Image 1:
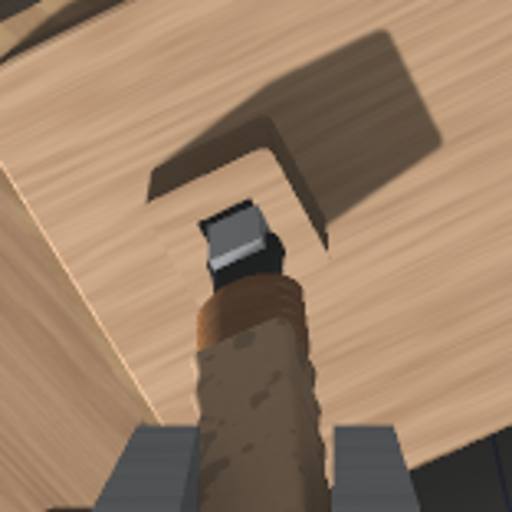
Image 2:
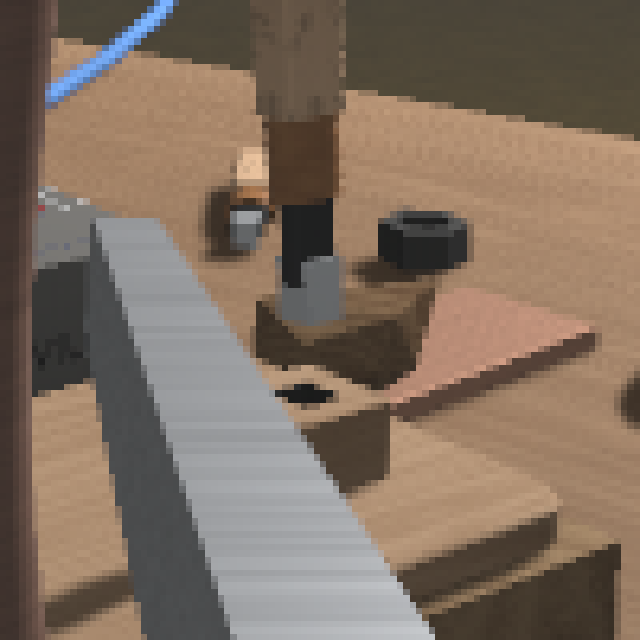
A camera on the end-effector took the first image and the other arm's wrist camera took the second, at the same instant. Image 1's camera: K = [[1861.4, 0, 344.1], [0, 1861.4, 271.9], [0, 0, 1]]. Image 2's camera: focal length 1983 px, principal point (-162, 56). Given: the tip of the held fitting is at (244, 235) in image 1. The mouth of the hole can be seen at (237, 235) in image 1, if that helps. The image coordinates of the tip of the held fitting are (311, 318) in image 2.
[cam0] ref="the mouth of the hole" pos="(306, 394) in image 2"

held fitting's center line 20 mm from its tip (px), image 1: (251, 331)
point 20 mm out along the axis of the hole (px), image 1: (234, 313)
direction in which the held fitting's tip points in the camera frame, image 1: [-0.08, -0.46, 0.88]
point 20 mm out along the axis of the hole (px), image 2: (307, 248)
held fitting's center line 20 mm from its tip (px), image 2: (303, 164)
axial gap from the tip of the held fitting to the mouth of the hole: 12.6 mm
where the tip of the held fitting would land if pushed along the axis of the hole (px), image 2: (310, 411)
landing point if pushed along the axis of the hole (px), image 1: (245, 190)
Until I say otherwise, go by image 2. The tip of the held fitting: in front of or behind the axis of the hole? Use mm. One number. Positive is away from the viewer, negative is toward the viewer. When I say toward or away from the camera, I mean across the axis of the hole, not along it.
-5.3
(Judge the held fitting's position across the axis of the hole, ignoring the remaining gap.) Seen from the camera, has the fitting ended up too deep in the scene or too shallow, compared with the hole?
Too shallow
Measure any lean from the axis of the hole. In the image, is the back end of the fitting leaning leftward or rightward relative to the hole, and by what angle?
Leftward, 3°
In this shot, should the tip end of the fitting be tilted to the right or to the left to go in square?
It should be tilted to the left.
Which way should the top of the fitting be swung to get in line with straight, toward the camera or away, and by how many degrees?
Toward the camera, 3°
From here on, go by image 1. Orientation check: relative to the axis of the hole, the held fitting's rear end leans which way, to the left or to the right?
right
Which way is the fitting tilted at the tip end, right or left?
Left
